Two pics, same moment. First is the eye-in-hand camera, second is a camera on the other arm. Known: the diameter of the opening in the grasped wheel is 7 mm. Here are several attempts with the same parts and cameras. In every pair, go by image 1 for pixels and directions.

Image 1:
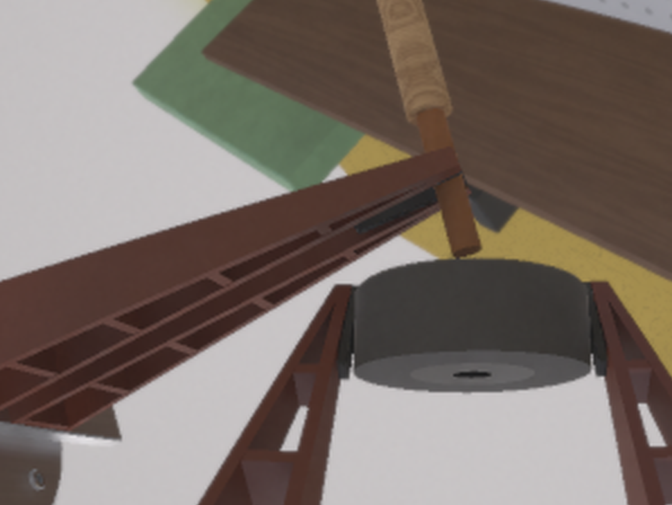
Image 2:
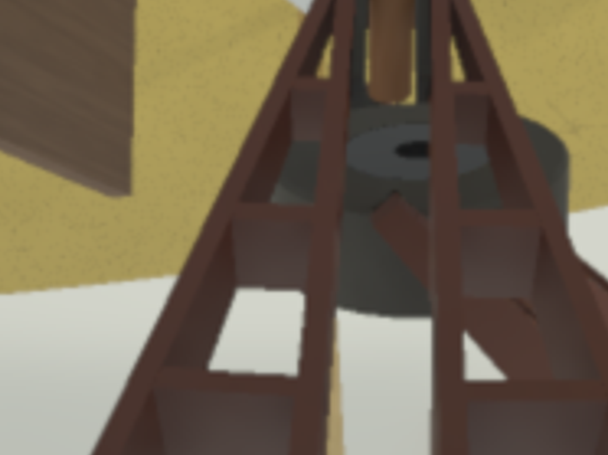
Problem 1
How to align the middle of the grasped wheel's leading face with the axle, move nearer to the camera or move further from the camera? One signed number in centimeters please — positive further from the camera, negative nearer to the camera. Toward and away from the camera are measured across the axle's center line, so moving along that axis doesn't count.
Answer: 0.4
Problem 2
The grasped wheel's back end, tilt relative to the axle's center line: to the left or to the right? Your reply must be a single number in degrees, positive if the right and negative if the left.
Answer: -13.7
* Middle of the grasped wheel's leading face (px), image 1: (471, 292)
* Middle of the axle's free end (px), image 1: (467, 251)
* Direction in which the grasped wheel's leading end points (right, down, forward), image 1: [-0.01, -0.94, 0.35]

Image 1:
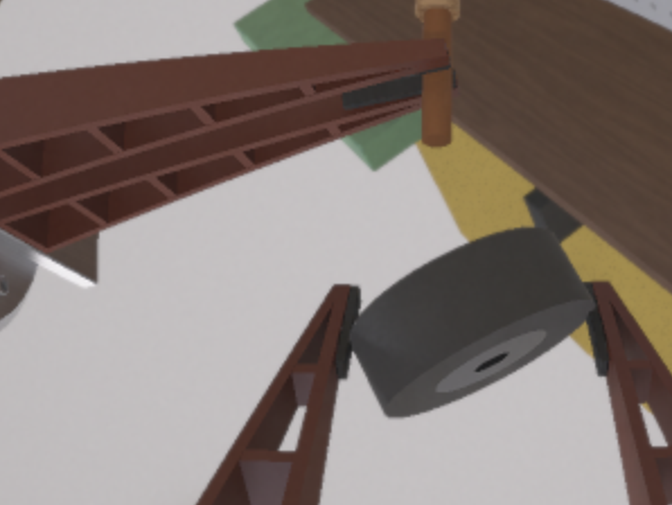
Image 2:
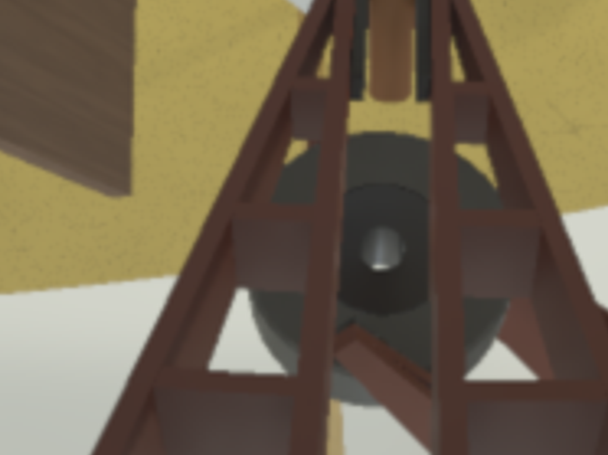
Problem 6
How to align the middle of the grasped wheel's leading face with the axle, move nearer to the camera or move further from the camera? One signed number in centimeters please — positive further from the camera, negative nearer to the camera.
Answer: 0.0
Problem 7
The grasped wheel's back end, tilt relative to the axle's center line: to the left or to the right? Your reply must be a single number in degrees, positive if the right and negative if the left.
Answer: 26.4
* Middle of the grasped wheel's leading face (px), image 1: (452, 289)
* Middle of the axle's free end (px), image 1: (436, 141)
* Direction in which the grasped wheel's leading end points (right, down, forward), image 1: [-0.46, -0.82, 0.35]

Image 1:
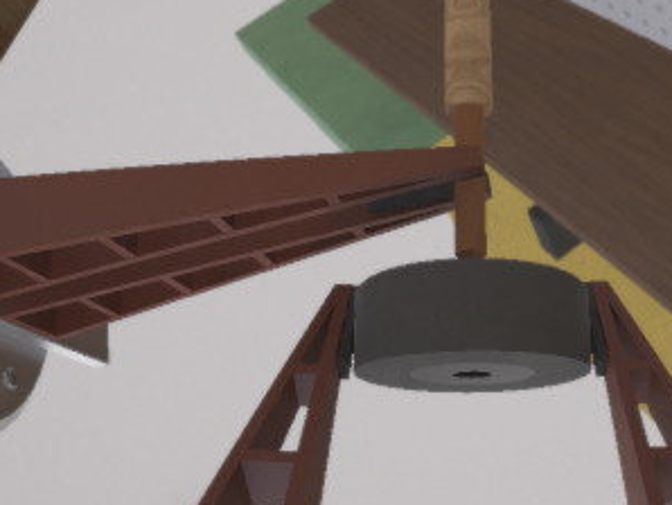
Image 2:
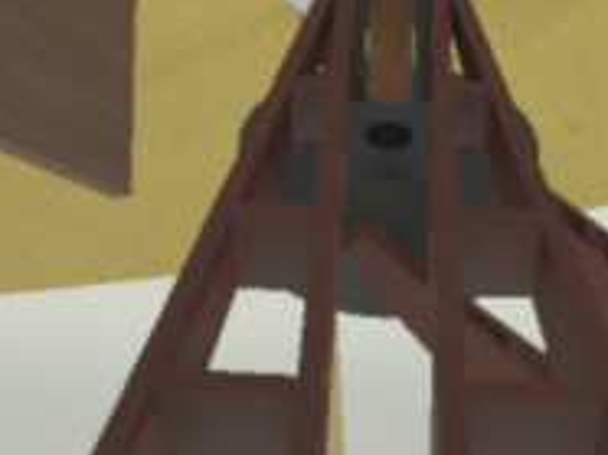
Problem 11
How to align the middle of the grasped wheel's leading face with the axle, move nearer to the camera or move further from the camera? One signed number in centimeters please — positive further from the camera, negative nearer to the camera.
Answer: 0.0
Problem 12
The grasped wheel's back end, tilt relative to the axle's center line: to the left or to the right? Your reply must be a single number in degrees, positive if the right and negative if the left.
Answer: 0.0
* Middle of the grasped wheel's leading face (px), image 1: (471, 292)
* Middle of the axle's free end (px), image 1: (470, 254)
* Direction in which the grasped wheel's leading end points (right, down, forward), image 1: [-0.01, -0.94, 0.35]

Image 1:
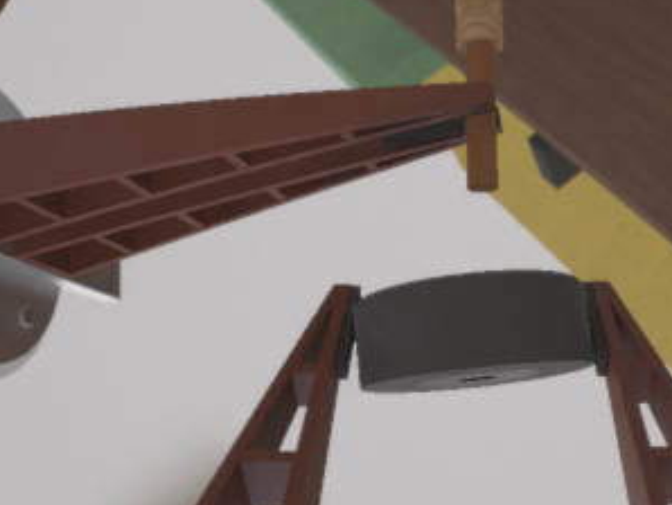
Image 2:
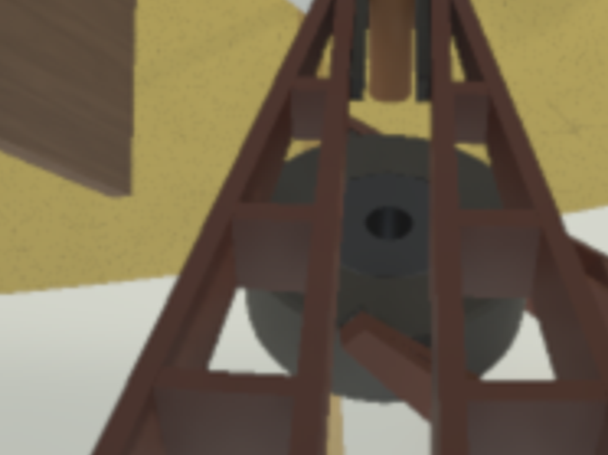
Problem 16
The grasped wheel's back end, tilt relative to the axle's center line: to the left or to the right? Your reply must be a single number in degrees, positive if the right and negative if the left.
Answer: 5.5
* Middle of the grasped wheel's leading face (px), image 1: (468, 296)
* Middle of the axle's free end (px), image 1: (482, 188)
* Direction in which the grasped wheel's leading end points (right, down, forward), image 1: [-0.11, -0.96, 0.27]

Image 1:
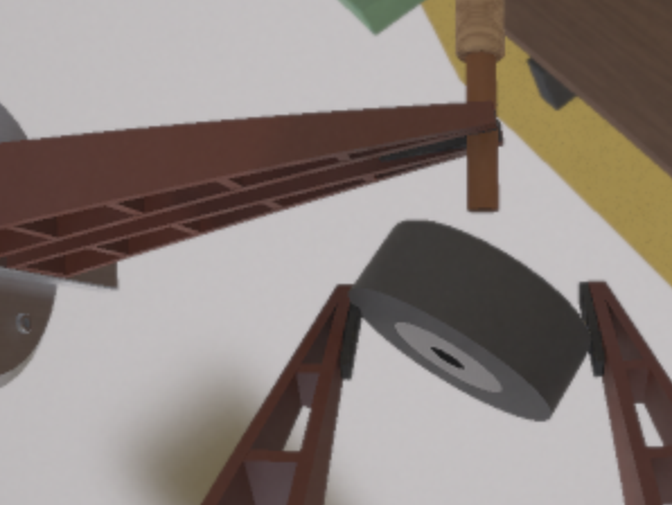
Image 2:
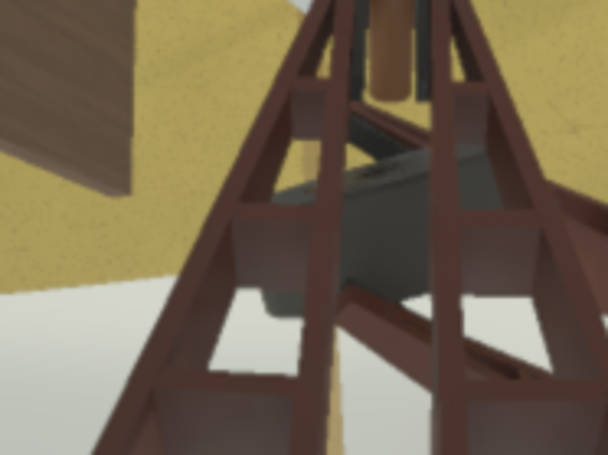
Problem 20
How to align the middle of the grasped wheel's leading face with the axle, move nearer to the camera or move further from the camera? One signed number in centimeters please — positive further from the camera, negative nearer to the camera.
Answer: -0.1
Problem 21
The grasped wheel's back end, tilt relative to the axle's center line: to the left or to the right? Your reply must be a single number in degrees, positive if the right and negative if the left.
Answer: -31.4
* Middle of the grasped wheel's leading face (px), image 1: (491, 288)
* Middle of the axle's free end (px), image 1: (483, 210)
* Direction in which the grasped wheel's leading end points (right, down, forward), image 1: [0.52, -0.78, 0.35]

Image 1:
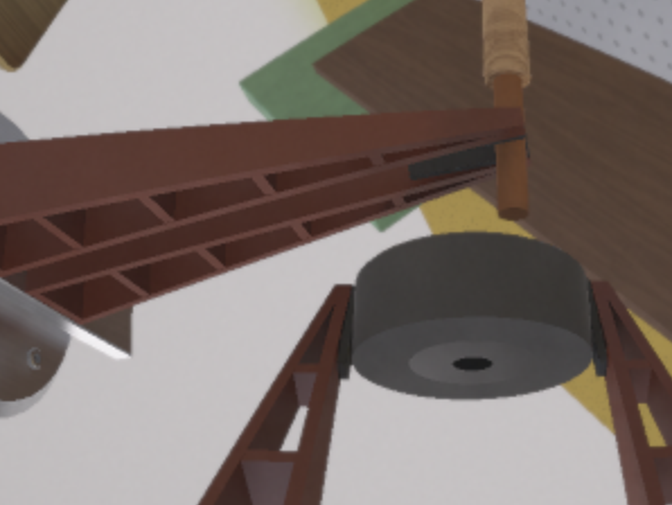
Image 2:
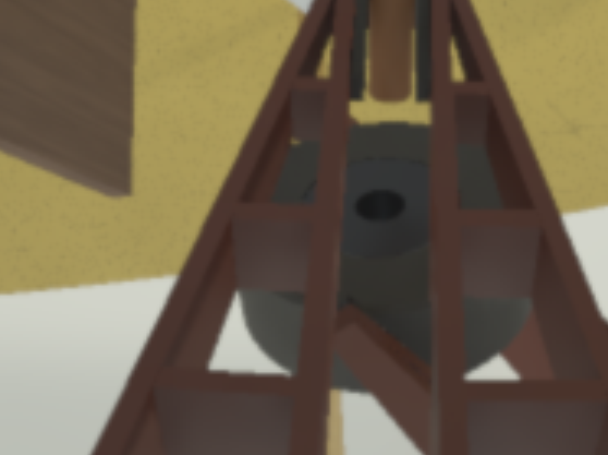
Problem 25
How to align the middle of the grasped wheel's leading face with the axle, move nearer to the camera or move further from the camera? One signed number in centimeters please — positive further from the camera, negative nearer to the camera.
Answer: -0.2
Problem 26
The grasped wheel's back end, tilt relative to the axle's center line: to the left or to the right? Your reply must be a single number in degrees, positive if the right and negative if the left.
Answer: 0.4
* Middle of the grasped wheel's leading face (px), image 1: (470, 285)
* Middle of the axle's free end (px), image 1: (513, 214)
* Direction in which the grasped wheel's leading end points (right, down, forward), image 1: [-0.02, -0.87, 0.49]
